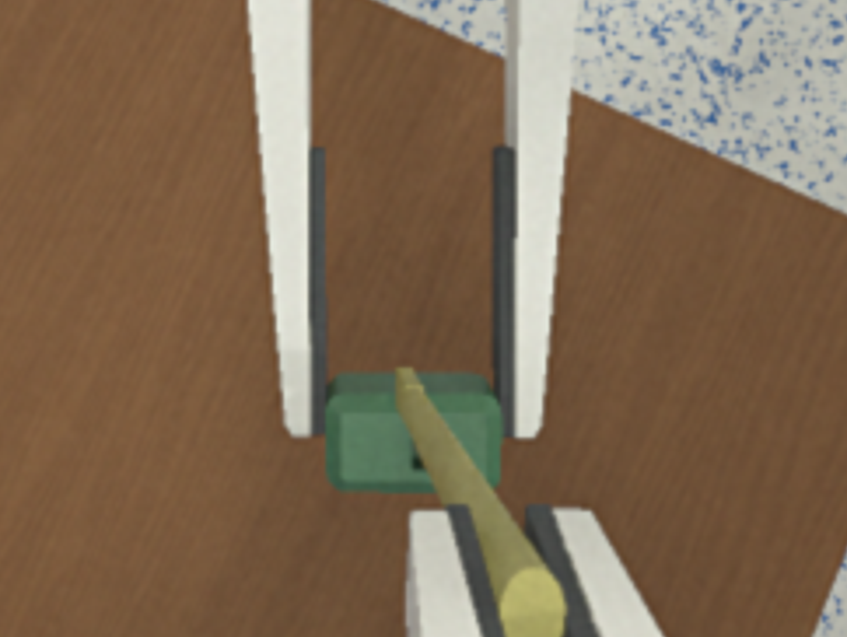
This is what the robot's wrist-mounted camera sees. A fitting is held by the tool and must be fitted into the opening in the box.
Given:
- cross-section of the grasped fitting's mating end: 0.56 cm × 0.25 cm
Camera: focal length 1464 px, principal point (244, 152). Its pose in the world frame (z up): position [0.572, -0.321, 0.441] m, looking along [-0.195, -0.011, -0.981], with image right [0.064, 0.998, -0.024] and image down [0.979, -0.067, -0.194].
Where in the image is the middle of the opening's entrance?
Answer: (420, 450)

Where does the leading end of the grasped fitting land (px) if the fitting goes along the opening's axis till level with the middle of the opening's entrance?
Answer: (402, 385)

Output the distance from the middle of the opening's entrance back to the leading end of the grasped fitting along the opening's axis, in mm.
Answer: 0.8 mm

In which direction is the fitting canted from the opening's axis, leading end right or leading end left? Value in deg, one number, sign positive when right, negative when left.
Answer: -6

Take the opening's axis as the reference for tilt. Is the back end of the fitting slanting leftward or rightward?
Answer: It slants rightward.

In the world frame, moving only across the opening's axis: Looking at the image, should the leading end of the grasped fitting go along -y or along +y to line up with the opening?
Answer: +y

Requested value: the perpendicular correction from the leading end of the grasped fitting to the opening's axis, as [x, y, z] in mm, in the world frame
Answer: [9.1, 1.9, -2.2]

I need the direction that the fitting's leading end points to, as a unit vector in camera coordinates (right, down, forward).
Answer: [-0.03, -0.08, 1.00]

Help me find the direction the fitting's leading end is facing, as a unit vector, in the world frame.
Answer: [-0.28, -0.03, -0.96]

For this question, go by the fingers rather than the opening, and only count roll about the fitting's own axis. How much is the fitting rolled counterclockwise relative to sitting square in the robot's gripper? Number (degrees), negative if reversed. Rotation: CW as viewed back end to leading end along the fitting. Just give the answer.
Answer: 0

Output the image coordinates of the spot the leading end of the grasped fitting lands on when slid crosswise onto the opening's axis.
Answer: (420, 451)

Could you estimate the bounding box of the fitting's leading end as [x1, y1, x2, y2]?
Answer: [394, 367, 411, 406]

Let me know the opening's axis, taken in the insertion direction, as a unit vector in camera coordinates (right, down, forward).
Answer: [0.07, -0.06, 1.00]

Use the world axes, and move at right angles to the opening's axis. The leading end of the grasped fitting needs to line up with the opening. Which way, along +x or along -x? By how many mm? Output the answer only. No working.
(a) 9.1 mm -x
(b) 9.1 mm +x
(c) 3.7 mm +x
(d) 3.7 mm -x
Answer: b

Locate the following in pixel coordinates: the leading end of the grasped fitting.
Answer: (403, 386)

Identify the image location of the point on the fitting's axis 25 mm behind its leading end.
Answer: (430, 435)

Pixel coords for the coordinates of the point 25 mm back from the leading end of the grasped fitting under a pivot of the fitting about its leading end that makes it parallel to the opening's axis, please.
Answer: (410, 432)

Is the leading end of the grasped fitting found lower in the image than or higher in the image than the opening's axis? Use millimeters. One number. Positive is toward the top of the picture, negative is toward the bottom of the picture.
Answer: 9.2

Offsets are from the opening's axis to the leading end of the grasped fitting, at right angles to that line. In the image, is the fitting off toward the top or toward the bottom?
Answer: Top

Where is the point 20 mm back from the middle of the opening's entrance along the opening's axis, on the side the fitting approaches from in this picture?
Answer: (428, 491)

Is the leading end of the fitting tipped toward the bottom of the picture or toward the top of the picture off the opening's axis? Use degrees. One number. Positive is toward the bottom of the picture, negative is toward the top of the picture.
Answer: -1

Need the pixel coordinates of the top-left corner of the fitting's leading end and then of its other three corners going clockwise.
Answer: (394, 367), (411, 367), (411, 406), (394, 406)
